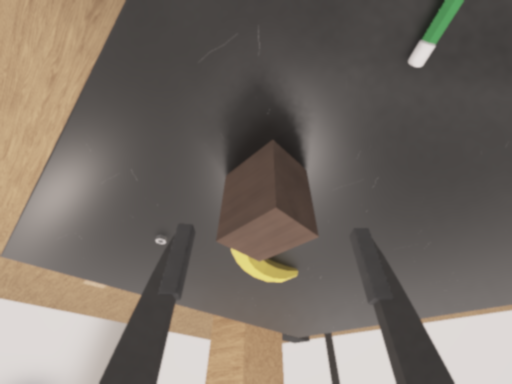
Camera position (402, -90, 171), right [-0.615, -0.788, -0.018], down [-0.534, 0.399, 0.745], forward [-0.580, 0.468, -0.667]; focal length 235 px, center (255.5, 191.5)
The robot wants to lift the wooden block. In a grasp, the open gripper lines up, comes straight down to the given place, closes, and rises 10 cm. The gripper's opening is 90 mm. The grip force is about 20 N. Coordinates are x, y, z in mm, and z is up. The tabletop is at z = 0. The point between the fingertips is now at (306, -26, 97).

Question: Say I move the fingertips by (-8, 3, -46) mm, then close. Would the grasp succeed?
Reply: No

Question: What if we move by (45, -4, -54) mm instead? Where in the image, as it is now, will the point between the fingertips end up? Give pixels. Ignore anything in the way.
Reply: (233, 119)

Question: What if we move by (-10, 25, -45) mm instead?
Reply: (252, 196)
